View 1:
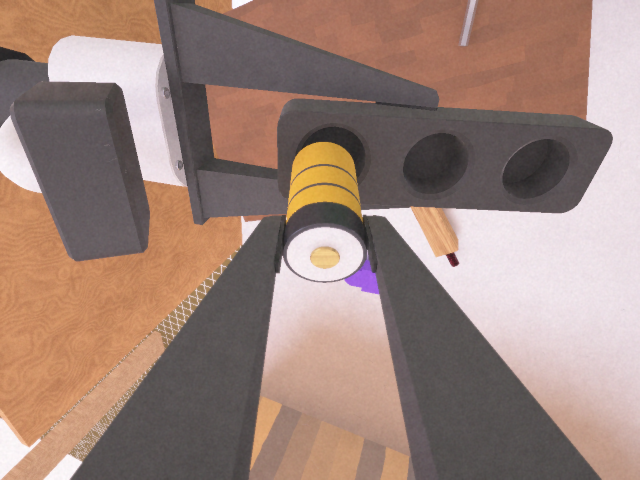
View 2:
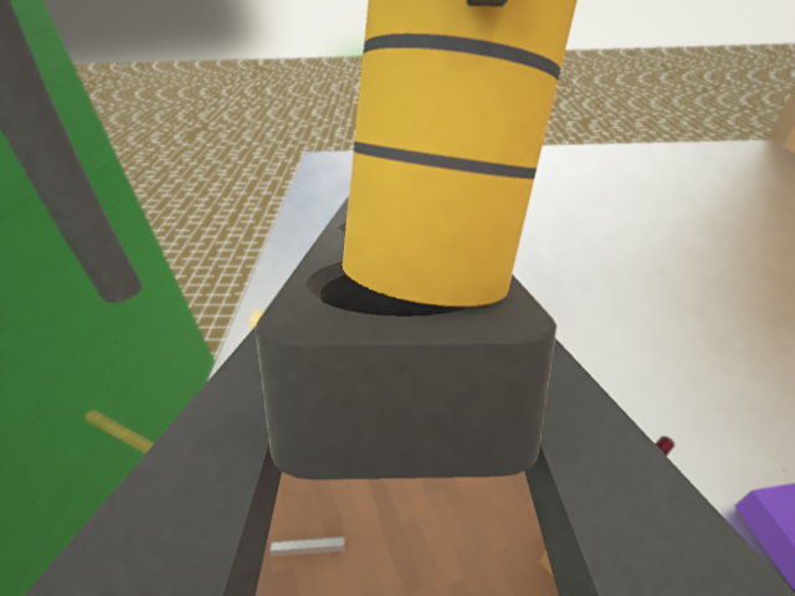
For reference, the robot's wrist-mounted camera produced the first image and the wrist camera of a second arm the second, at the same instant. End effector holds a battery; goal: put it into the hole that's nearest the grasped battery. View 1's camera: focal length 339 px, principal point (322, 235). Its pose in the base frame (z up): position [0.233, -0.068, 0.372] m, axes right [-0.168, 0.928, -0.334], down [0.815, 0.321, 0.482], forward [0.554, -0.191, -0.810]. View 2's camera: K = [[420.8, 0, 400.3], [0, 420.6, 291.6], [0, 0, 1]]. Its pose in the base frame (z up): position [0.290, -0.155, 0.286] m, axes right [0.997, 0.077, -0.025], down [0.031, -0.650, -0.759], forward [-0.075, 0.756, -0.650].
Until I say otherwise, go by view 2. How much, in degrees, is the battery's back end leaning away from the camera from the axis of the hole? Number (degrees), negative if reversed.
0.5
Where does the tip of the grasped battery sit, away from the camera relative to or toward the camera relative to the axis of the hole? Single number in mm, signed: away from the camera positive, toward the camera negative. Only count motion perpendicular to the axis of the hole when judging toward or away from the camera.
-4
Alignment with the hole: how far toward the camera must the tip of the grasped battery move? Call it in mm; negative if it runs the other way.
-4
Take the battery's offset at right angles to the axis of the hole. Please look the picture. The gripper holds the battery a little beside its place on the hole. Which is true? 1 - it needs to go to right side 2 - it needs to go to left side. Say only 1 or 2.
2
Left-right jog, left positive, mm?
4 mm
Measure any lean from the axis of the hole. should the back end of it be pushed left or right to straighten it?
left
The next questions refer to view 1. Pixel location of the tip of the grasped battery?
(323, 170)
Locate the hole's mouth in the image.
(332, 161)
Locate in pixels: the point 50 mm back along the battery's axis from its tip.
(324, 256)
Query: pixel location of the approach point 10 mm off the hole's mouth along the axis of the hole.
(333, 171)
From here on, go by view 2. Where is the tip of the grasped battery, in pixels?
(424, 276)
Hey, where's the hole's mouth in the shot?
(402, 279)
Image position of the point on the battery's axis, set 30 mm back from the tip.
(459, 64)
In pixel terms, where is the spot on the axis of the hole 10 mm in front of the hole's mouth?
(403, 219)
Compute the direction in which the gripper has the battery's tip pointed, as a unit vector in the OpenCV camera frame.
[-0.14, 0.93, 0.33]
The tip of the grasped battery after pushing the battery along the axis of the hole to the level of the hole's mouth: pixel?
(424, 286)
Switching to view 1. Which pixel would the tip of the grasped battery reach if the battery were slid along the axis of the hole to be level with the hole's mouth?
(323, 168)
